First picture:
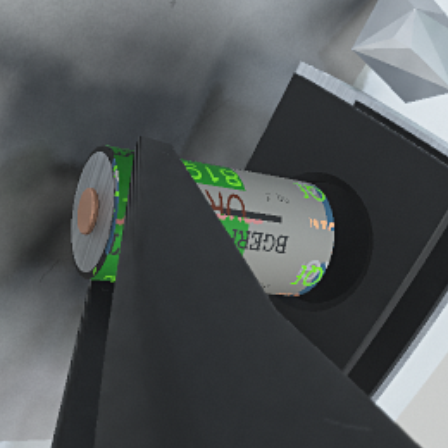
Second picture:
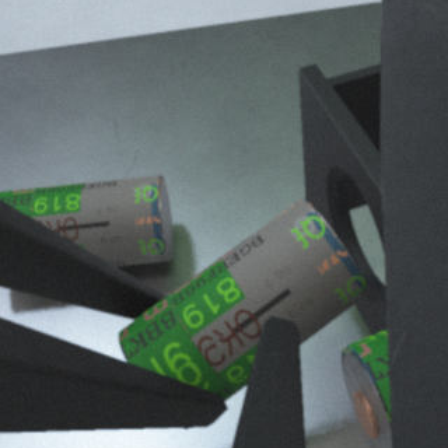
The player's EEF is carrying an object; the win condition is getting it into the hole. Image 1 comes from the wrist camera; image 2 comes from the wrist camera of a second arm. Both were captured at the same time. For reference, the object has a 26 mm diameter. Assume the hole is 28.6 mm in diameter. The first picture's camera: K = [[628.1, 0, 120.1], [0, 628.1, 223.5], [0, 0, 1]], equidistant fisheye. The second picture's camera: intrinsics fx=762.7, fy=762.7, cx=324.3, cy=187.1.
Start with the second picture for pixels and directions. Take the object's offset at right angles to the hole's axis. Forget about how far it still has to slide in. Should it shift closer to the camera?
Yes
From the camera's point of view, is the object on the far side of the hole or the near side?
The far side
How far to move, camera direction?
1 mm toward the camera.
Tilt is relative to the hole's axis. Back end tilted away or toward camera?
away
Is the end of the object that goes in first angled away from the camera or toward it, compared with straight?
toward
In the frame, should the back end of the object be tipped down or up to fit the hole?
up
